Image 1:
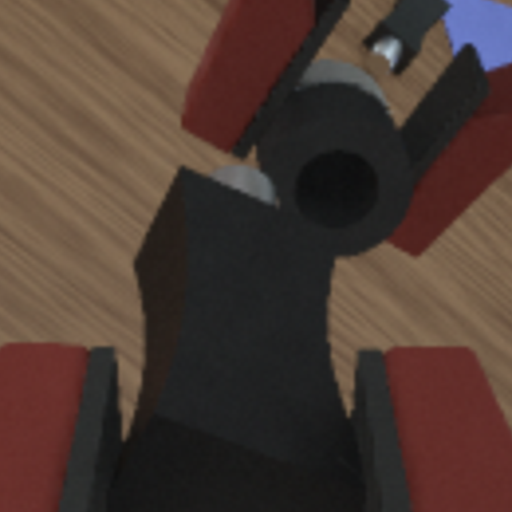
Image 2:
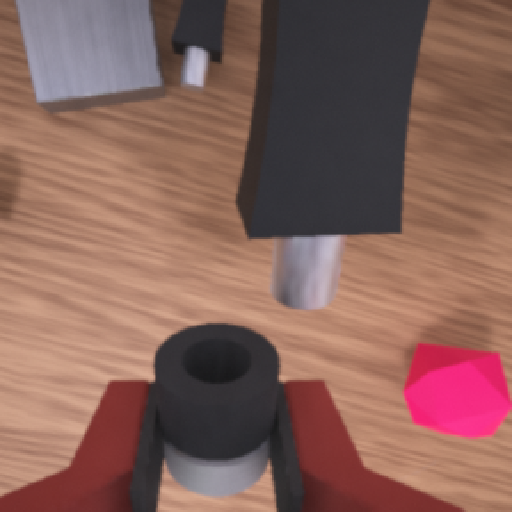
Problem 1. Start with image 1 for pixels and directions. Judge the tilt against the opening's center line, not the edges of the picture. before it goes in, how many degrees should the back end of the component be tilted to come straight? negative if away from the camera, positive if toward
+2°

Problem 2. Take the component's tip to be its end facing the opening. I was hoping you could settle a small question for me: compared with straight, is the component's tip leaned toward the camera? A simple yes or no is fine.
Yes

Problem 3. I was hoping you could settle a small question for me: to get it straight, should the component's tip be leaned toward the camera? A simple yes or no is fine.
No

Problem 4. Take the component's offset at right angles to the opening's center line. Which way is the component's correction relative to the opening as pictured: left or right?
Right

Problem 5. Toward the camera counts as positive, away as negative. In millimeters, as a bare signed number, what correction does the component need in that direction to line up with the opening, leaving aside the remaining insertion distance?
-5.0

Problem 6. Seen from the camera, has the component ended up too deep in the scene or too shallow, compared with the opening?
Too shallow

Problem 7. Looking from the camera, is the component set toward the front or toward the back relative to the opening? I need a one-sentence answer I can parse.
It is set toward the front.
